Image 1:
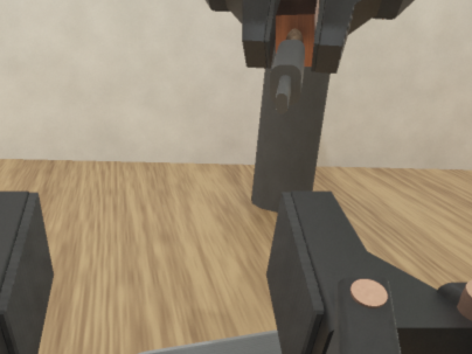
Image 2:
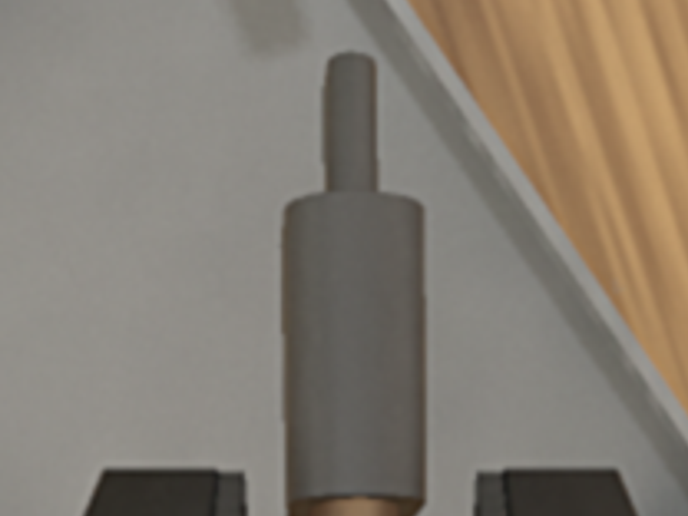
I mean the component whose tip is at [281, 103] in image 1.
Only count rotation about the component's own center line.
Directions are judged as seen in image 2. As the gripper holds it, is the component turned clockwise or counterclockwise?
Clockwise
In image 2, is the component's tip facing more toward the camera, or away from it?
Away
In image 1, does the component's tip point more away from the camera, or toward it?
Toward
